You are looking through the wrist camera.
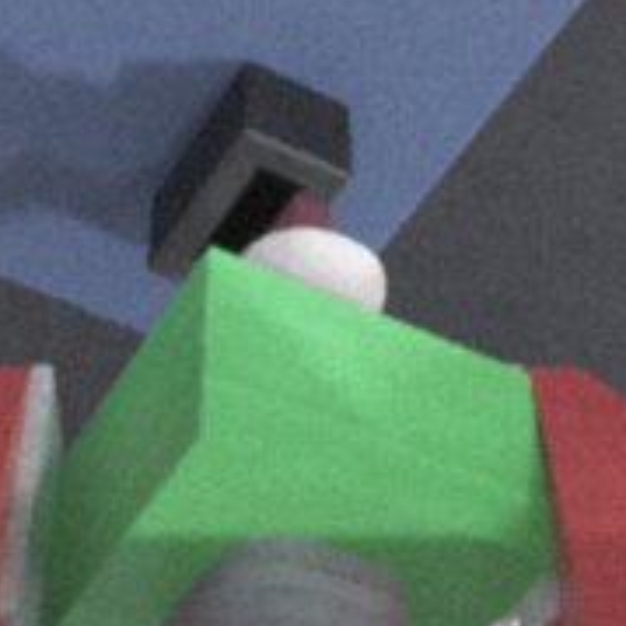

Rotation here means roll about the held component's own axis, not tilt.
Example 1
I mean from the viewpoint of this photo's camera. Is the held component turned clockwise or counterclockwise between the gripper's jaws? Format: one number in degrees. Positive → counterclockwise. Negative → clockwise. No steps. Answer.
-28
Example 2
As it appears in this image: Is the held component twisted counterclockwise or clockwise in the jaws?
clockwise
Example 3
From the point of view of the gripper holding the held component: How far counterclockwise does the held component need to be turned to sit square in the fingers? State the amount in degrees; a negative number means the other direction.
28
